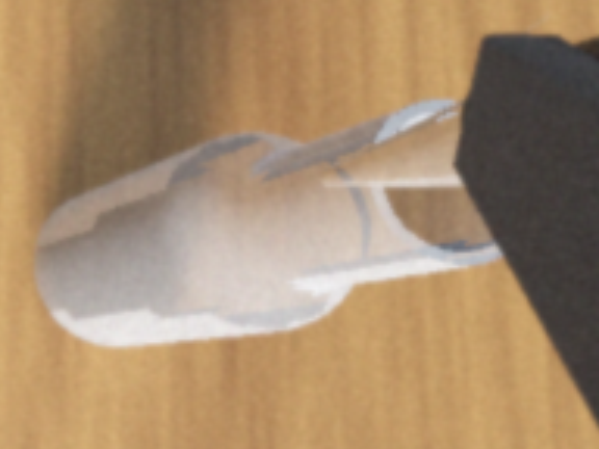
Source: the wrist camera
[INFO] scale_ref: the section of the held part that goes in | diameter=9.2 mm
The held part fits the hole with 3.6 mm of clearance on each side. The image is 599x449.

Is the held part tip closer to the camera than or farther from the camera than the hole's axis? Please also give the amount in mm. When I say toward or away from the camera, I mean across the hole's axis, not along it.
19 mm closer

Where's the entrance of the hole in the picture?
(452,181)

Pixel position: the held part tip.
(327,177)

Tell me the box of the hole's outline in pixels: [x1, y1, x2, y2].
[381, 112, 523, 252]

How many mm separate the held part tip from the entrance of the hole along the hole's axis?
10 mm

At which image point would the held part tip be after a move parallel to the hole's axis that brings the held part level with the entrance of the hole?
(289,189)
